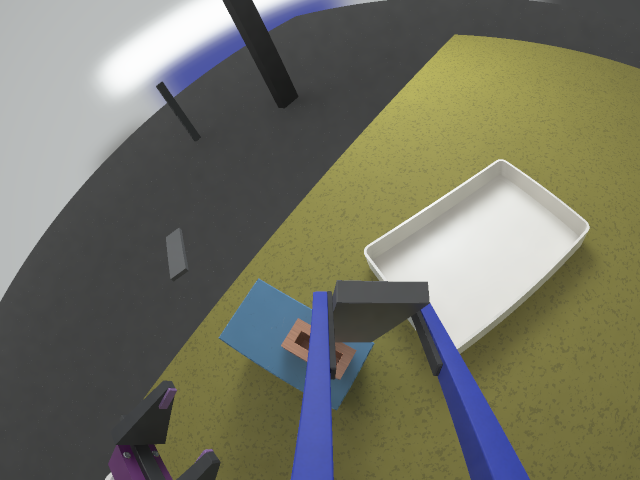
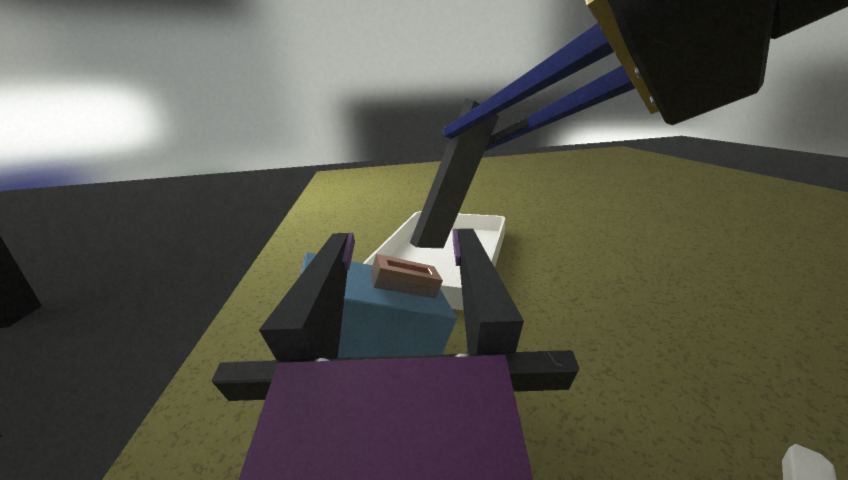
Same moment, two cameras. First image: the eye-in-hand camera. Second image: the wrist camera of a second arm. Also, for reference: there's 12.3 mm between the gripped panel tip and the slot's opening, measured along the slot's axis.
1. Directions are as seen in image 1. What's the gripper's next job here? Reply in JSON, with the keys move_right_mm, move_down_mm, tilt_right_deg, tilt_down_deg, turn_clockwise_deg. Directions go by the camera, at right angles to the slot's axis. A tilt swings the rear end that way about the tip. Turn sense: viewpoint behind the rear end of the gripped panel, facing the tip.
{"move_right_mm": -17.0, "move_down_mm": 5.6, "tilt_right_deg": -2, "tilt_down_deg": -1, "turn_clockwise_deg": 28}
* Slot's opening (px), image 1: (318, 348)
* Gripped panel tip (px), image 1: (347, 336)
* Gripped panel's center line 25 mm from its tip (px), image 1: (353, 330)
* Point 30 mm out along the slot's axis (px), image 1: (318, 342)
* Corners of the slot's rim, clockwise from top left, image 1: (301, 331), (343, 354), (336, 366), (294, 342)
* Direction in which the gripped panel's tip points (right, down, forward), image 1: [-0.03, 0.43, 0.90]
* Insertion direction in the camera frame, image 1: [0.00, 0.45, 0.89]
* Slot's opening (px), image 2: (409, 266)
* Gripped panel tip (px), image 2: (427, 246)
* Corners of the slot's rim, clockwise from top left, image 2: (386, 259), (428, 268), (431, 274), (388, 265)
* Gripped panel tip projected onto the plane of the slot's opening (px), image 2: (421, 261)
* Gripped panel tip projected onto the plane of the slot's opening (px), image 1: (345, 339)
